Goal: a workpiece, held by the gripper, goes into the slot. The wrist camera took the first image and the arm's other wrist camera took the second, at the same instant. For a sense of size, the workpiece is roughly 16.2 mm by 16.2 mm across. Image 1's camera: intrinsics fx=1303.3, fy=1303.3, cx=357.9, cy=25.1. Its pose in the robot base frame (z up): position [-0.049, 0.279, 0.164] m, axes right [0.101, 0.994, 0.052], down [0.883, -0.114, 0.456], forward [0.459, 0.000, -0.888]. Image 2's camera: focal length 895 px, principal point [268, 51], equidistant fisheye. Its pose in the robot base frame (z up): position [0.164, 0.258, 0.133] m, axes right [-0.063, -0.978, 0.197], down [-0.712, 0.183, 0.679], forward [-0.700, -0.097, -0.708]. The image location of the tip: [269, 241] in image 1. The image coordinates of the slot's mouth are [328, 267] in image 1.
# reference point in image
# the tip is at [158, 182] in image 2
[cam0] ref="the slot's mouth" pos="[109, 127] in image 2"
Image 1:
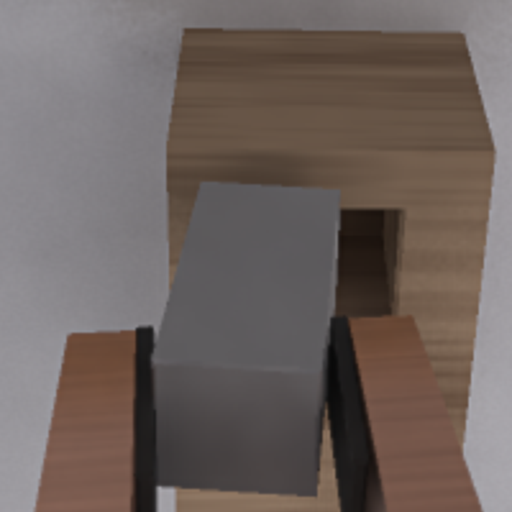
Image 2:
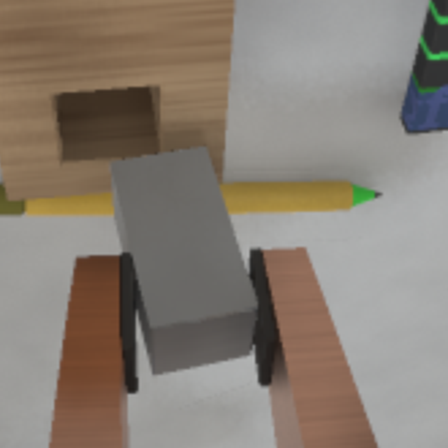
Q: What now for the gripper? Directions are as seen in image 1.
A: Tilt the workpiece's back end 5° right, pivoting on its tip. Shift the workpiece 7.1 mm right and 8.7 mm away from the camera. Then guide it straight in.
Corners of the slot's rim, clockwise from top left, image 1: [261, 211], [400, 212], [392, 321], [259, 321]
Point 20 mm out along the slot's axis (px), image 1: [334, 378]
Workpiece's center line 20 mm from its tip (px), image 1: [250, 352]
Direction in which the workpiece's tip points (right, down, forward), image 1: [0.04, -0.43, 0.90]
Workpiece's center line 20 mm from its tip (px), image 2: [185, 279]
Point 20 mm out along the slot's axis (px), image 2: [120, 223]
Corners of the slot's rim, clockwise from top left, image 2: [54, 96], [160, 87], [160, 156], [63, 164]
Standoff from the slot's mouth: 5.9 mm
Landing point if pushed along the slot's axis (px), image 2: [154, 156]
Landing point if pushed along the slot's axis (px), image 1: [270, 212]
